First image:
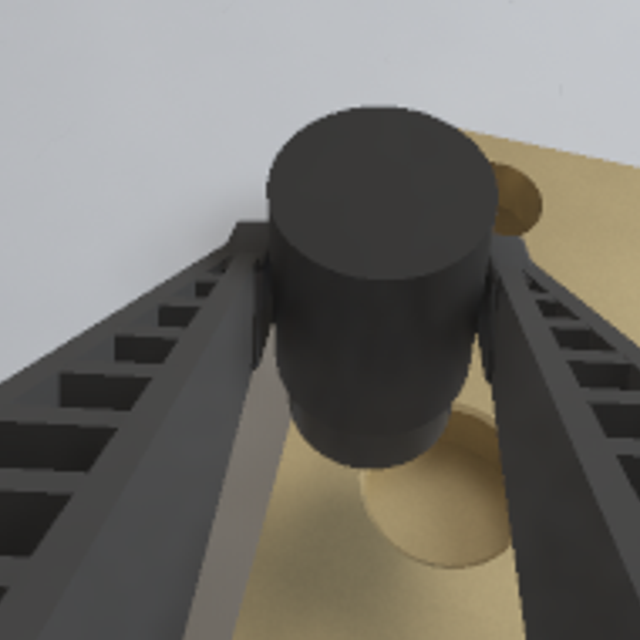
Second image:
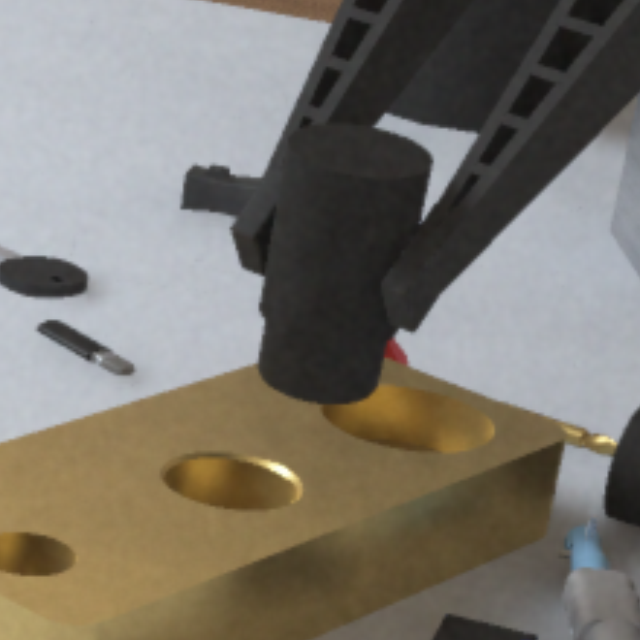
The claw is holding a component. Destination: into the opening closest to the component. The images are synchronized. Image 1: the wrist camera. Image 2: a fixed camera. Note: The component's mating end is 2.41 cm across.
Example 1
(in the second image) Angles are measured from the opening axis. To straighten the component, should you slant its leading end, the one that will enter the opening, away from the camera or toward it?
toward
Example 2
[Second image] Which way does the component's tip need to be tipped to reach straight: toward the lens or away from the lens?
Toward the lens, by 5°.
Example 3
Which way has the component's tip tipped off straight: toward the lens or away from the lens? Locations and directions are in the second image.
Away from the lens, by 5°.
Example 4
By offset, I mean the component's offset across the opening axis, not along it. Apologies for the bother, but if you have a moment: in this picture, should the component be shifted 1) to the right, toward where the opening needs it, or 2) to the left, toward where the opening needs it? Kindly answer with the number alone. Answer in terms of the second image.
2
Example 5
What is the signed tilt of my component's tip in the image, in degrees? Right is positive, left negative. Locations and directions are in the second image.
-2°
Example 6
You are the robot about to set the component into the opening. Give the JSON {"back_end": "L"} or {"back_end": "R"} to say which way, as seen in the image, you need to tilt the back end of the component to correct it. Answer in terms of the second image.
{"back_end": "L"}
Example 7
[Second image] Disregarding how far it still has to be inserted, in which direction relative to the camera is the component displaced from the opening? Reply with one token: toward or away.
toward
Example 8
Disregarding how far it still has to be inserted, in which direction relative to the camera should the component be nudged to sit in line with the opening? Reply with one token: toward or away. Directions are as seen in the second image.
away
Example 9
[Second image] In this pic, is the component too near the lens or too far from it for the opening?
Too near
